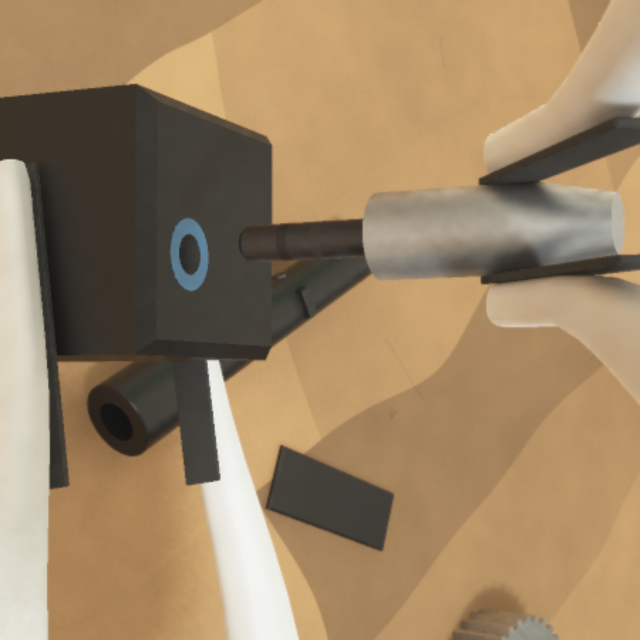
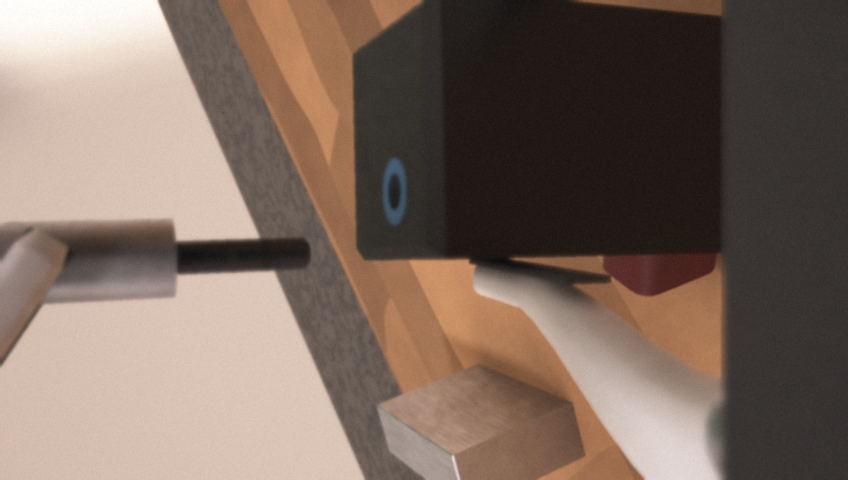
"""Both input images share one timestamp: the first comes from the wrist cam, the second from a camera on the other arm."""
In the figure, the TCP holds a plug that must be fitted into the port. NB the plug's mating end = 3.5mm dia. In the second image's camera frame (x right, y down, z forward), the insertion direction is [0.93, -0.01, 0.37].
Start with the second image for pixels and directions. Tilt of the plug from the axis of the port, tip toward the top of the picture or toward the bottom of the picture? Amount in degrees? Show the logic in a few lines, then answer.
Tip at [307, 253]
20 mm back along its center line: [110, 260]
If it were straight, that would be at [110, 257]
The difference has a component of 3.0 px toward the bottom of the picture
At about 10.11 px/mm, that's 3.0 / 10.11 = 0.3 mm
Its tail end leans asin(0.3 / 20) = 1° that way, so its tip points toward the top of the picture
Answer: 1° up

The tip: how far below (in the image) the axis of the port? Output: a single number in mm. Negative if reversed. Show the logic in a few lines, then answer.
Tip at [307, 253], port at [394, 191]
Gap along the axis ≈ 10.1 mm
Pushed straight in, it lands at [396, 251]
Its miss has a component of 59.8 px toward the bottom of the picture
Scale that way ≈ 8.96 px/mm
Offset = 59.8 / 8.96 = 6.7 mm
Answer: 6.7
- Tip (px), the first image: [245, 244]
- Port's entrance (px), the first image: [189, 254]
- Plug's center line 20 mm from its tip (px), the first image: [442, 233]
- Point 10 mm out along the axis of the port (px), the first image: [276, 250]
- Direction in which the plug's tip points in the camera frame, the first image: [-0.93, 0.02, 0.37]
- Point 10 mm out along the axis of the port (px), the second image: [307, 191]
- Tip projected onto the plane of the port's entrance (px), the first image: [154, 248]

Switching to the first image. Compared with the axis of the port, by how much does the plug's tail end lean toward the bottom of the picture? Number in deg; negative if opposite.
-1
